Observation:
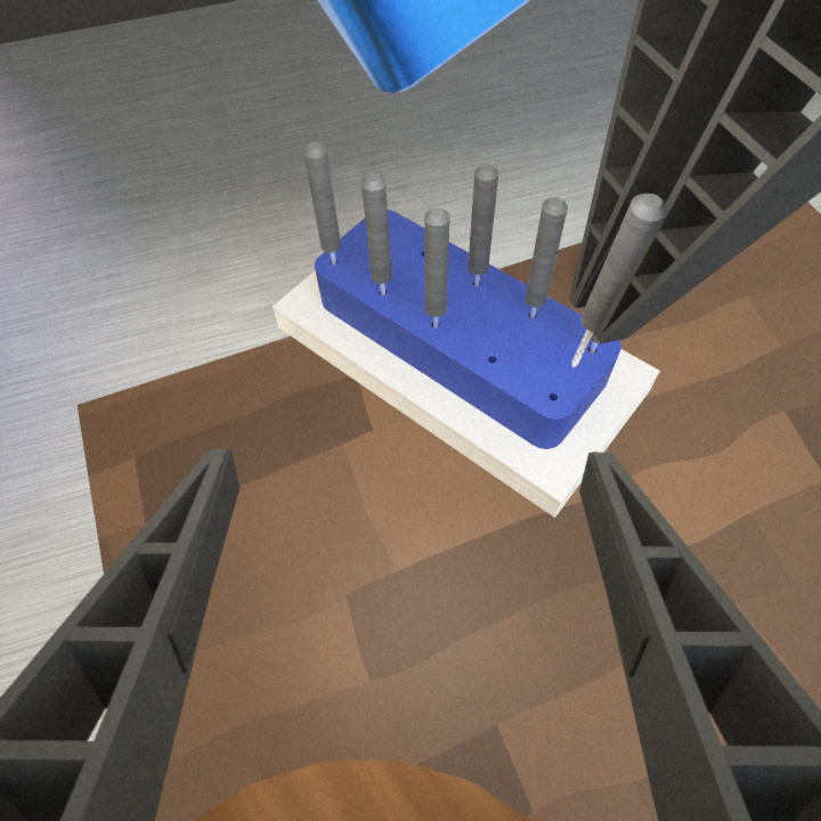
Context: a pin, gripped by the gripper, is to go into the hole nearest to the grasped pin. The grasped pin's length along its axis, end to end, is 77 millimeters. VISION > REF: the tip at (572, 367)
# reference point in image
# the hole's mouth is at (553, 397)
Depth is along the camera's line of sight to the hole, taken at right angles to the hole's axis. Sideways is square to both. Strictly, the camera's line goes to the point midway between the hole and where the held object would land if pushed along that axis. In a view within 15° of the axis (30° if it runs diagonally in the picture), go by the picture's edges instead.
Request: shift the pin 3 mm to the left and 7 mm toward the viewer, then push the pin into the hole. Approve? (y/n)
No. That move goes the wrong way. Tilt the pin's top 4° to the left and 4° away from the viewer, pivoting on its tip. Move the pin 3 mm to the left and 7 mm away from the viewer. Then guide it straight in.
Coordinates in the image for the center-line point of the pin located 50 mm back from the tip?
(617, 274)
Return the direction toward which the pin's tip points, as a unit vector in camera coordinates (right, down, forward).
[-0.02, 0.44, 0.90]
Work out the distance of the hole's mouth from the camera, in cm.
25.6 cm
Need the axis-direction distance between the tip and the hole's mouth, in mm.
30 mm
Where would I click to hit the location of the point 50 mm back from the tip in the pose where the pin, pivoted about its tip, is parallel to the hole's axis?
(606, 260)
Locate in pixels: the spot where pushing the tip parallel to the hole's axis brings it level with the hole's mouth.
(557, 413)
